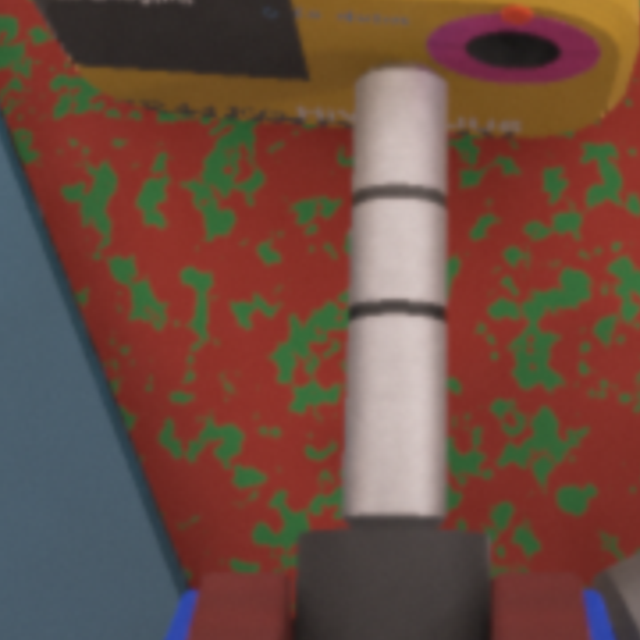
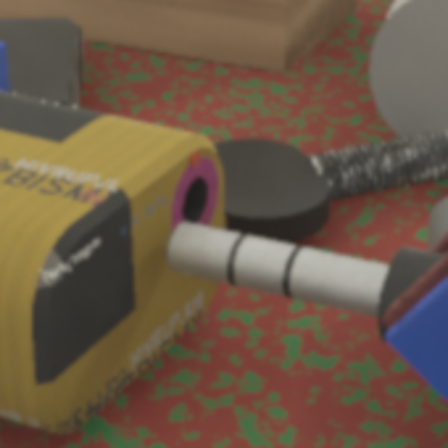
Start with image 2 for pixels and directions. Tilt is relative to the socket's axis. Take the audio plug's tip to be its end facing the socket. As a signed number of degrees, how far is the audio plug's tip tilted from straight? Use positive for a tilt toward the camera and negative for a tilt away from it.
+4°
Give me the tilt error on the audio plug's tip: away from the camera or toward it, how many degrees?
Toward the camera, 4°
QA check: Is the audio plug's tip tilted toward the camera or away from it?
The tip is tilted 4° toward the camera.
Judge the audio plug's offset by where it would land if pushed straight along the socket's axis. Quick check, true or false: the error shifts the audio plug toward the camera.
True
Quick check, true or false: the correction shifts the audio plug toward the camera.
False
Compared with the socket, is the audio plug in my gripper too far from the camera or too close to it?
It's too close to the camera.
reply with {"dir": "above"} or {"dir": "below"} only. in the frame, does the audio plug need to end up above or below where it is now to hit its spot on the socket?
{"dir": "above"}
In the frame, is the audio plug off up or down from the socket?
down
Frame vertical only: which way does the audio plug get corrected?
Toward the top
